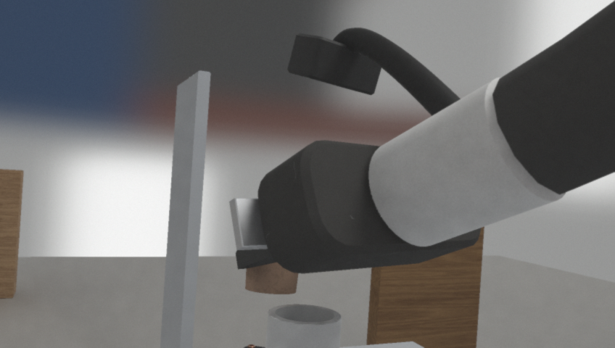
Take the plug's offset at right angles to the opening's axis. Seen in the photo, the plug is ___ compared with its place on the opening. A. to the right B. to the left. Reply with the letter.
B
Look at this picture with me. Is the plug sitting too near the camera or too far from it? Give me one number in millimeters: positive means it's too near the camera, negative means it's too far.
-26 mm
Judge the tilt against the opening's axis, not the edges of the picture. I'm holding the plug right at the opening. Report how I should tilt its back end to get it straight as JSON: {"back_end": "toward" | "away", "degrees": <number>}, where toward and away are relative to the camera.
{"back_end": "toward", "degrees": 4.8}
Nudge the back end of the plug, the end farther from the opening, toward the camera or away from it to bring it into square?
Toward the camera
